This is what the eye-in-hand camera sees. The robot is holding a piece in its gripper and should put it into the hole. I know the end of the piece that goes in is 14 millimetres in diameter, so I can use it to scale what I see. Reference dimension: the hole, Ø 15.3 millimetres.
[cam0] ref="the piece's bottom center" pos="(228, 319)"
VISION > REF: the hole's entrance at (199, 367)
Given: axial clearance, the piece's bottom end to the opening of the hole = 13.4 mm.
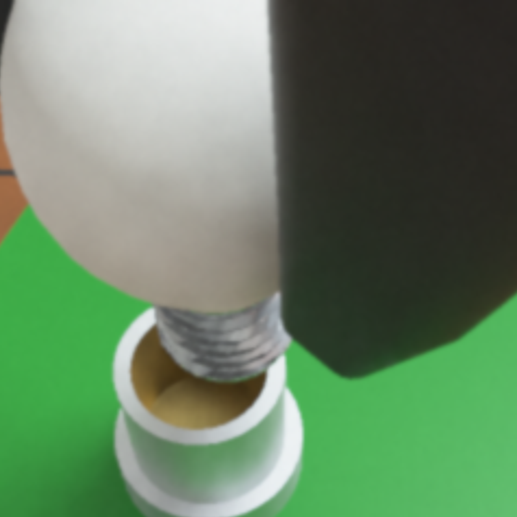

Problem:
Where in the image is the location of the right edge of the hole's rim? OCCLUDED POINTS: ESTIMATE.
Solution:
(268, 360)
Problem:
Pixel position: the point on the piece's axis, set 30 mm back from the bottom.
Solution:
(199, 115)
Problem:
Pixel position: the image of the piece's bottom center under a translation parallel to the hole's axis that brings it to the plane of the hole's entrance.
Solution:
(234, 390)
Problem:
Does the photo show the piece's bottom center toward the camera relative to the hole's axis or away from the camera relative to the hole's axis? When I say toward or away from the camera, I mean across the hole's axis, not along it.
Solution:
Toward
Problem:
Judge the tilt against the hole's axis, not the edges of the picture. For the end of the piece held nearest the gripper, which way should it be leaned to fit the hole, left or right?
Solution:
right
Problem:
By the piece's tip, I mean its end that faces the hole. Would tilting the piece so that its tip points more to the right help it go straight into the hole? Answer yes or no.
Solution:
no
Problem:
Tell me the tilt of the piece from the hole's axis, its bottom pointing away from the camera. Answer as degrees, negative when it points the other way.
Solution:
5
